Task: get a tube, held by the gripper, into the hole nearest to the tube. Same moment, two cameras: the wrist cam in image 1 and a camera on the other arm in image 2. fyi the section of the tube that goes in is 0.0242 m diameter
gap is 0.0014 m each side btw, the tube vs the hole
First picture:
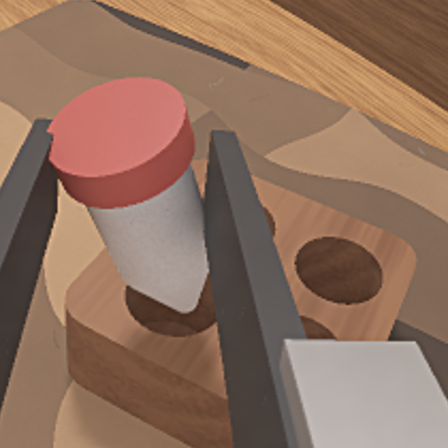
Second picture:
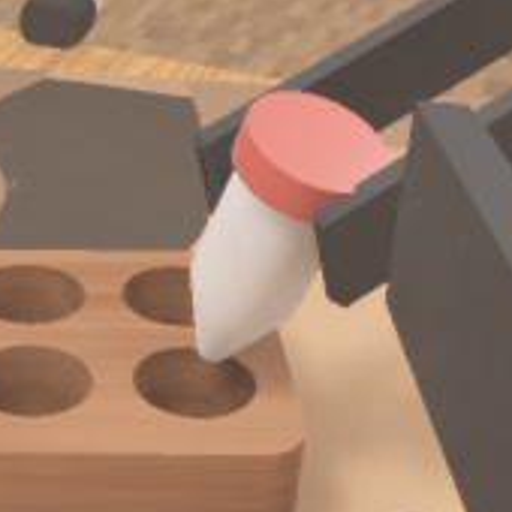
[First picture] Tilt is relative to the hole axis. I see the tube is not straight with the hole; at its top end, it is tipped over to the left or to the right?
It is tipped to the left.
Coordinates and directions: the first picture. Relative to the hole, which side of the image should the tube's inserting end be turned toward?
Left
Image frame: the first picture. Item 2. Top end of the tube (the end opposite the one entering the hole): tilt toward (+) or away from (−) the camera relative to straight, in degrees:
7°
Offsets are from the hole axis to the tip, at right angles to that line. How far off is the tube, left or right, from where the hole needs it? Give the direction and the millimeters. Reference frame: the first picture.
3 mm right
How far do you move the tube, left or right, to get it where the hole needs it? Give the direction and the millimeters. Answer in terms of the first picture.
3 mm left
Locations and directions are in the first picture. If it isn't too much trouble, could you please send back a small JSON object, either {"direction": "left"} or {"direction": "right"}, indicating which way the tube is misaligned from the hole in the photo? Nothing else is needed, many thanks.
{"direction": "right"}
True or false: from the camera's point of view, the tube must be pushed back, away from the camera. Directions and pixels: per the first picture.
True
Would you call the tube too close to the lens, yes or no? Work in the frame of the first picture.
Yes
